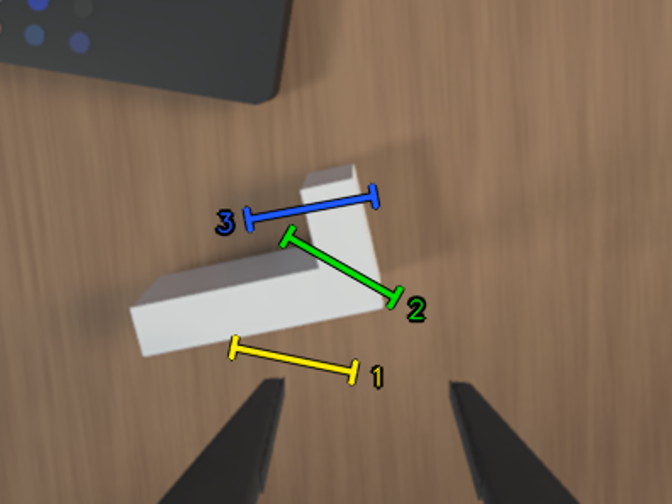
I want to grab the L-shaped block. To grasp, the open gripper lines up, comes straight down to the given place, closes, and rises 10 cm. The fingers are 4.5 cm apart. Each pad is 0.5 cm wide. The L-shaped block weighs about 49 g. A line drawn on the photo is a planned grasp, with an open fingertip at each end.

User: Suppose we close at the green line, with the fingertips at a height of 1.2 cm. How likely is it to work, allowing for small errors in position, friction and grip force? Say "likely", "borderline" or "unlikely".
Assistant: likely
